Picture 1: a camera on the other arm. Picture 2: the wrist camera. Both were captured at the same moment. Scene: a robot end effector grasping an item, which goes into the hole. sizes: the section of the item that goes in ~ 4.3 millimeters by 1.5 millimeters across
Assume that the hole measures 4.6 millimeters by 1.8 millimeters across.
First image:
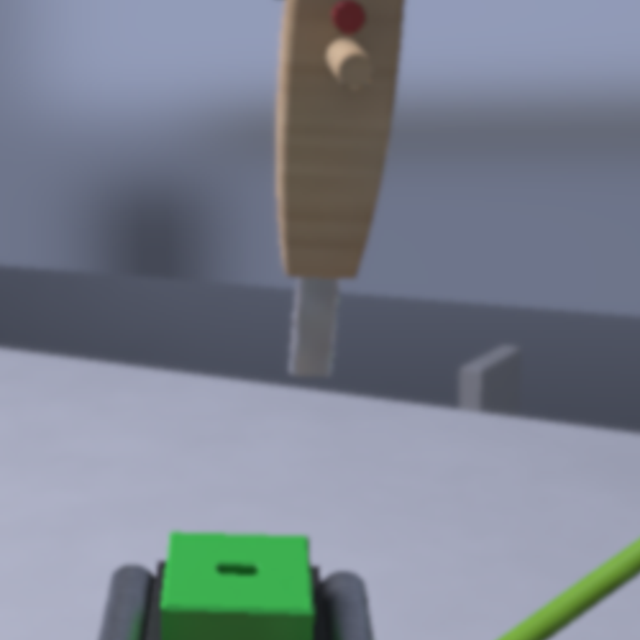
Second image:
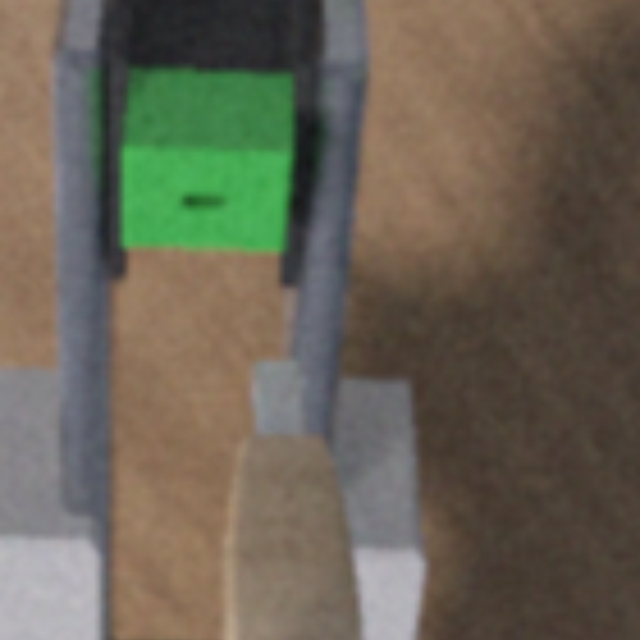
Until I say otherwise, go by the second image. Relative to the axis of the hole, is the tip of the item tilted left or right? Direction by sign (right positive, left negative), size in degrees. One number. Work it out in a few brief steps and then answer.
Tip at (277, 367)
20 mm back along its center line: (287, 533)
If it were straight, that would be at (278, 550)
The difference has a component of 9.0 px right
At about 12.42 px/mm, that's 9.0 / 12.42 = 0.7 mm
Its tail end leans asin(0.7 / 20) = 2° that way, so its tip points left
Final answer: -2
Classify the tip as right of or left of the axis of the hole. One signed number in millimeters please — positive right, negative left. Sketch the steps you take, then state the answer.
Tip at (277, 367), hole at (206, 203)
Gap along the axis ≈ 23.3 mm
Pushed straight in, it lands at (276, 187)
Its miss has a component of 70.1 px right
Scale that way ≈ 10.39 px/mm
Offset = 70.1 / 10.39 = 6.7 mm
Final answer: 6.7
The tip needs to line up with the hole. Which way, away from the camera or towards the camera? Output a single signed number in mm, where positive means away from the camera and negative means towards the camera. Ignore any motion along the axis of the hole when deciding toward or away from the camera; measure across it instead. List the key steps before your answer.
The second image: tip at (277, 367), hole at (206, 203)
The first image: tip at (310, 373), hole at (238, 568)
Let g be the gap along the axis, d the offset away from the second image's camera, and s the offset to the right in the second image
s ≈ 6.8 mm
In the second image it looks 14.2 mm out along the axis: 0.68 g + 0.73 d - 0.02 s = 14.2
In the first image it looks 19.5 mm out along the axis: 0.77 g - 0.64 d + 0.02 s = 19.5
Solving: g = 23.4 mm, d = -2.1 mm
Final answer: 2.1
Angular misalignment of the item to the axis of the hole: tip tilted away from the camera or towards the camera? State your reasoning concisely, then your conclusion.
Tip at (277, 367)
20 mm back along its center line: (287, 533)
If it were straight, that would be at (278, 550)
The difference has a component of 15.5 px towards the camera
At about 7.62 px/mm, that's 15.5 / 7.62 = 2.0 mm
Its tail end leans asin(2.0 / 20) = 6° that way, so its tip points away from the camera
Final answer: away
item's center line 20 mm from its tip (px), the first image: (327, 177)
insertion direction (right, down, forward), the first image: [-0.01, 0.87, 0.50]
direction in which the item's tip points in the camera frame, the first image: [-0.05, 0.91, 0.40]
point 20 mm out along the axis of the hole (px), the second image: (201, 355)
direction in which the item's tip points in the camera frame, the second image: [-0.03, -0.64, 0.77]
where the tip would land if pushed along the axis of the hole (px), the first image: (299, 556)
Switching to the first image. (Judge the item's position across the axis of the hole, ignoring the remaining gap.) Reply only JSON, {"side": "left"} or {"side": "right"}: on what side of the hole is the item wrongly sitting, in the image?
{"side": "right"}
